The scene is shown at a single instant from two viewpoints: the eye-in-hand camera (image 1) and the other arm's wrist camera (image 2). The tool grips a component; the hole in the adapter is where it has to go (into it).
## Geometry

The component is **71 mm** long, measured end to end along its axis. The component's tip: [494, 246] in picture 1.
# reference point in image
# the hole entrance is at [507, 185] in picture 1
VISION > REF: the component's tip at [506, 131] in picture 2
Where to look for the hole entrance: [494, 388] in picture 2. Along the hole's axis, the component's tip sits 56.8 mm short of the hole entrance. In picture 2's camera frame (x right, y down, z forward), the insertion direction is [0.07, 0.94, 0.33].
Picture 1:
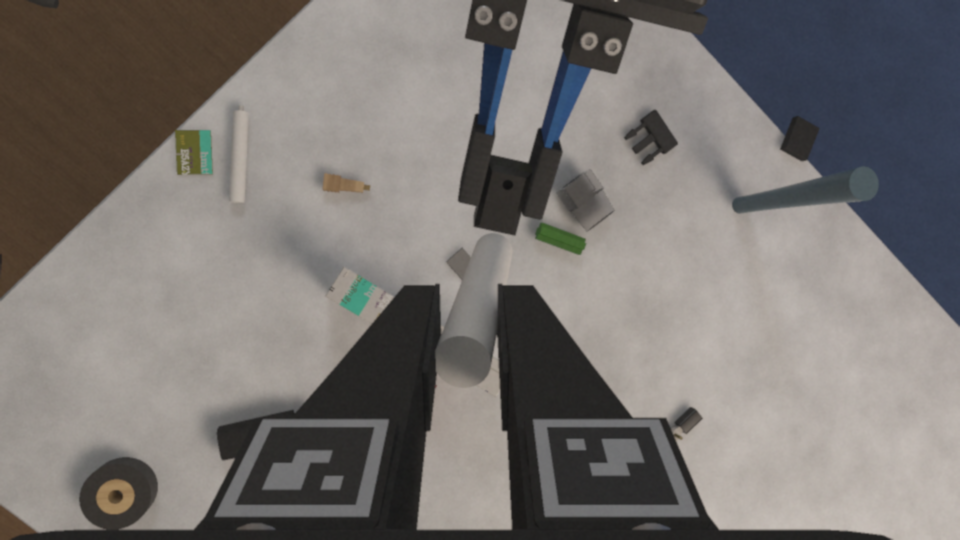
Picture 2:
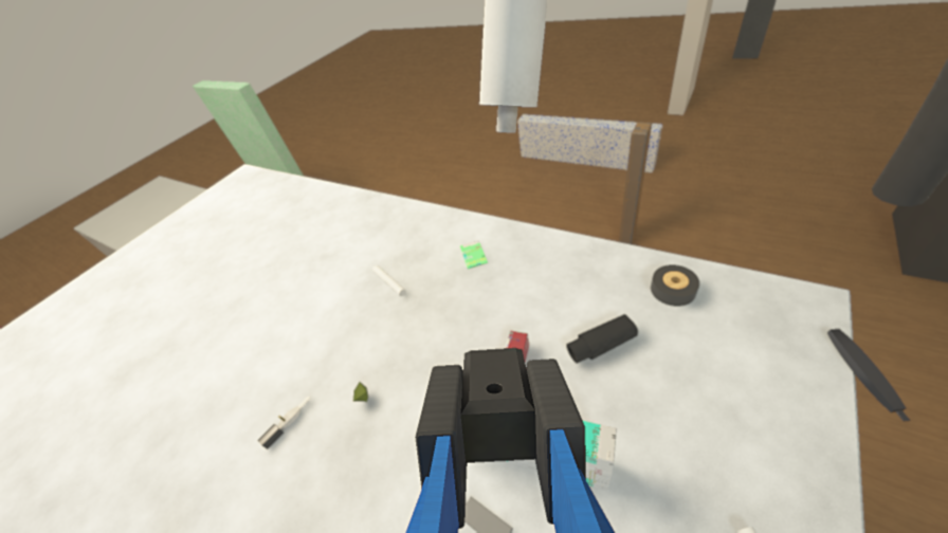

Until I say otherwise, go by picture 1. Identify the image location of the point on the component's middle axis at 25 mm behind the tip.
[486, 276]

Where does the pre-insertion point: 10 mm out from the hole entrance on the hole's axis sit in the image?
[508, 193]

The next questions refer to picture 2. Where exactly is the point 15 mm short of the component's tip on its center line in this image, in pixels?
[512, 43]

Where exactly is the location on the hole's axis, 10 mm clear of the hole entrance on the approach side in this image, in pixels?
[491, 351]

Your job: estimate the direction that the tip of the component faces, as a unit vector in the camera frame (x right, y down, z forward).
[-0.05, 0.92, 0.38]

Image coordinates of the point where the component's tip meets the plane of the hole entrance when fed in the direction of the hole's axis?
[517, 380]

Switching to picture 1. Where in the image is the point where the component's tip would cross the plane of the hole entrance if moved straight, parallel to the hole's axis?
[491, 188]

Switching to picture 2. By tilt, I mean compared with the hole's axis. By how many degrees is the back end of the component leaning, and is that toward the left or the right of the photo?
7.1°, toward the right.

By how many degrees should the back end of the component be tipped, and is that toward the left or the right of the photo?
7.1°, toward the left.

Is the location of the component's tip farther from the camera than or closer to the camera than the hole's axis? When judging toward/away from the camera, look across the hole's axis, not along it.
farther

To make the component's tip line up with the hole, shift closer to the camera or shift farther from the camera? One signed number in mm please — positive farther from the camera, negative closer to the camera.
-2.7

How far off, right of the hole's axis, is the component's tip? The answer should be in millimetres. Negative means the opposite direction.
5.5
